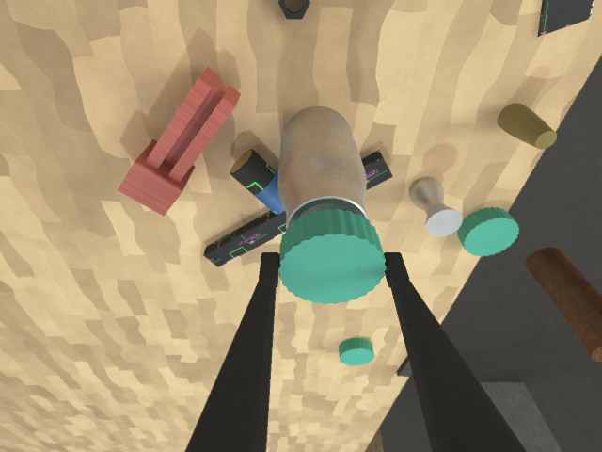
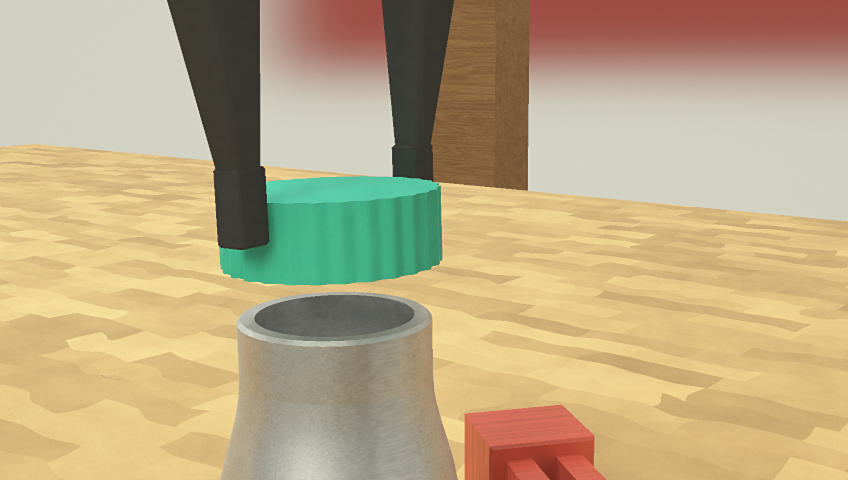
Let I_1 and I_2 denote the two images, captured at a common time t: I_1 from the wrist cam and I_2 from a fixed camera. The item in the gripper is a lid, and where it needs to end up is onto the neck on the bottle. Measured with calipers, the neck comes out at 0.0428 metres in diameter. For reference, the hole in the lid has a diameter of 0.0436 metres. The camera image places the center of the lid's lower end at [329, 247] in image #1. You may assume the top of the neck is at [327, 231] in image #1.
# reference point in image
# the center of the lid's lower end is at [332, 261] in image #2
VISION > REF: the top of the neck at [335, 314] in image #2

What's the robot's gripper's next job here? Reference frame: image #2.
It's lined up and straight, so slide it straight on.
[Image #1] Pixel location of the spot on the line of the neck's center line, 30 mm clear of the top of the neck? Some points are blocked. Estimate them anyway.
[332, 275]
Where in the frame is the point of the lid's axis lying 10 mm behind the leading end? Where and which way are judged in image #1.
[330, 262]
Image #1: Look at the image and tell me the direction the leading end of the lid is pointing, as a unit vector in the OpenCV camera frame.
[0.00, -0.66, 0.75]
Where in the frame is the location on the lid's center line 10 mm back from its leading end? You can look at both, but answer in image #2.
[330, 216]
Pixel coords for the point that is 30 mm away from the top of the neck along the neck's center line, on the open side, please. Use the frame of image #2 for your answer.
[331, 178]
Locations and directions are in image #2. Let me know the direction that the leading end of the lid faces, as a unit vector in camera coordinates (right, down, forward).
[0.03, 0.98, 0.17]
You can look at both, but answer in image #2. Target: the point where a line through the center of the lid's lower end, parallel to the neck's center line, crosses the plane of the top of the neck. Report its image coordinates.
[333, 314]
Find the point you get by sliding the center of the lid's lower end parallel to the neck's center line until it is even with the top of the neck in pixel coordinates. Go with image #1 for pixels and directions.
[327, 231]
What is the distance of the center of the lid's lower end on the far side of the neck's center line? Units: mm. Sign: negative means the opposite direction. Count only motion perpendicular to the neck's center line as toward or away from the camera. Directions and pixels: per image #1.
0
